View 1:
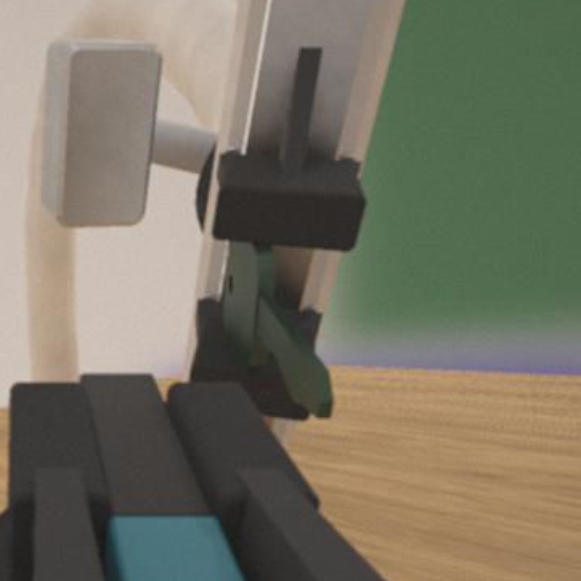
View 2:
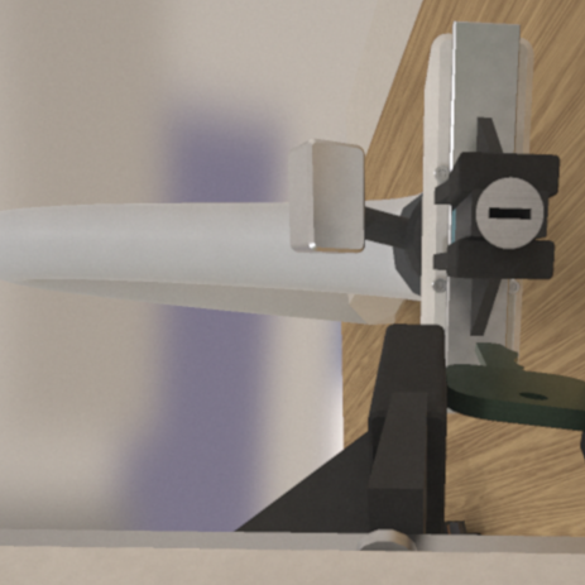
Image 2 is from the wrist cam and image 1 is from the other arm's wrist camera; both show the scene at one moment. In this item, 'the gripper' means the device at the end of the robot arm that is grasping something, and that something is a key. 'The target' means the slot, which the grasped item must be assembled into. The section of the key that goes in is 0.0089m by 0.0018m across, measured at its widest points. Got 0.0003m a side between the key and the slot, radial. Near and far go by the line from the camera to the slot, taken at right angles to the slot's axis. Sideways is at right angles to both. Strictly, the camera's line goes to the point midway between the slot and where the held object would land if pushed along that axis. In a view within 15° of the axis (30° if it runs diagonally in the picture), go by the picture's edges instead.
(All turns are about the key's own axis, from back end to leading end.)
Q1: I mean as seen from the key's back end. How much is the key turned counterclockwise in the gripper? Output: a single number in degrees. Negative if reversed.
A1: -6.2

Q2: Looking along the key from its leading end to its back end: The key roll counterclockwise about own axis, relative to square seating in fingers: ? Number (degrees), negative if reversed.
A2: 6.2

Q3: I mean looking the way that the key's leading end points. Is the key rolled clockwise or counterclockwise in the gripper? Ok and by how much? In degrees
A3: 6.2 degrees clockwise
